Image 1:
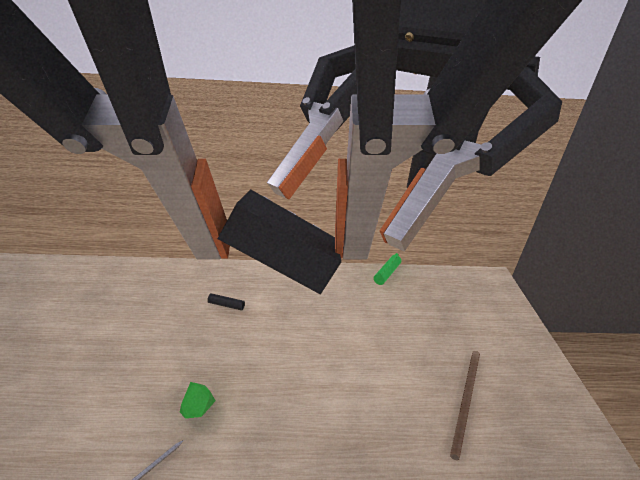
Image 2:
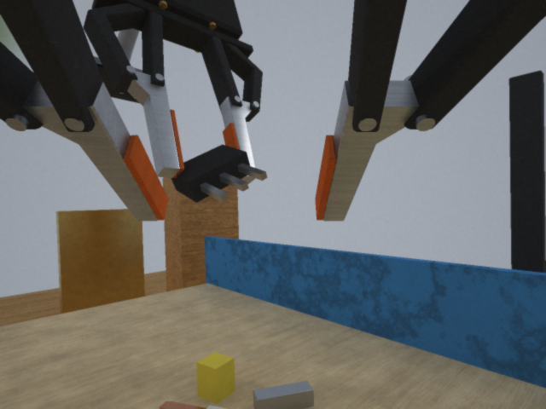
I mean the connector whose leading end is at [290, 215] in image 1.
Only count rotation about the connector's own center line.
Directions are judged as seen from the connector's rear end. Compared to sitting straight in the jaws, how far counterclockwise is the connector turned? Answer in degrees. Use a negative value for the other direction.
-30.8

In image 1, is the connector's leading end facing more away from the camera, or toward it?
Away

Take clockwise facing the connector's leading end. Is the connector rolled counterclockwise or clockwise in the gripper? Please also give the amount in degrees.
Counterclockwise, 30.8°

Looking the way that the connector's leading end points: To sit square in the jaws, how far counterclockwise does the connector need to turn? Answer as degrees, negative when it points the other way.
30.8
